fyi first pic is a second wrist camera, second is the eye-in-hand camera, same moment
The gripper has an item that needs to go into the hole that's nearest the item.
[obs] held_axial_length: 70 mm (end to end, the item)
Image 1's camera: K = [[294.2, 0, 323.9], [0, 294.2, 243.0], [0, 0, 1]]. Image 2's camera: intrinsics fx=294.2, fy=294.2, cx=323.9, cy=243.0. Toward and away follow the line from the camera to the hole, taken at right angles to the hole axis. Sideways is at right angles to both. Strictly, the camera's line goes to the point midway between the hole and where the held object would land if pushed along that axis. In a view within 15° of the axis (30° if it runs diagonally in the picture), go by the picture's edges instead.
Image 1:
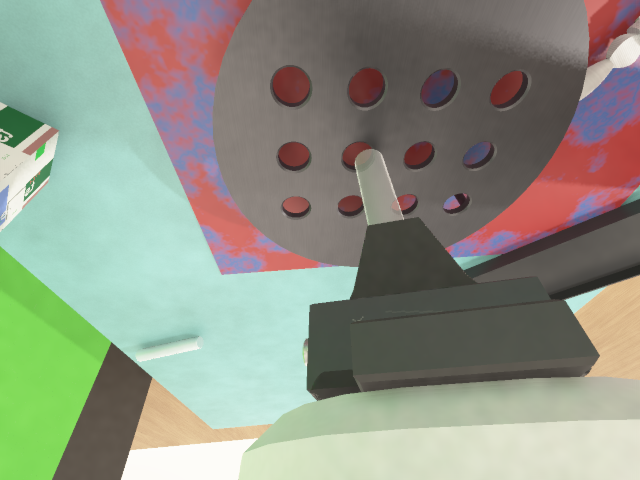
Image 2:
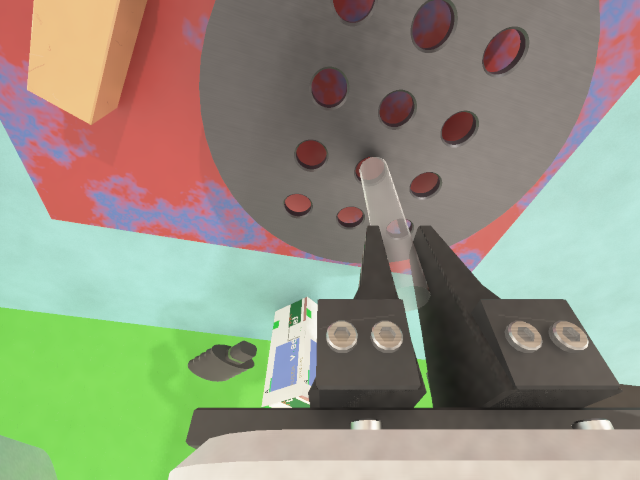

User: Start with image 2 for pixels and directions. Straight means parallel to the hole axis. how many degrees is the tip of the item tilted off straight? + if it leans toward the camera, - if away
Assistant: +2°
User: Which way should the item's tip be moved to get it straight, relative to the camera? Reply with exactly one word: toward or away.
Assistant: away
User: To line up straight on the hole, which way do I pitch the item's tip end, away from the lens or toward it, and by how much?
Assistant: Away from the lens, 2°
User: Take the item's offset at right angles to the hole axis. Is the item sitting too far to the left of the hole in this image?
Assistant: No
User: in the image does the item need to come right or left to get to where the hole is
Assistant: left
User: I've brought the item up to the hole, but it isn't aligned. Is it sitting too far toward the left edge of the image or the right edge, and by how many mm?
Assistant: The right edge, 1.5 mm
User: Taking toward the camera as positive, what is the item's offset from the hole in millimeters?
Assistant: 3.7 mm
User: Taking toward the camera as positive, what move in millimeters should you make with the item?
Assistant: -3.7 mm
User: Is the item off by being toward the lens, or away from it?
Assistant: Toward the lens, 3.7 mm.
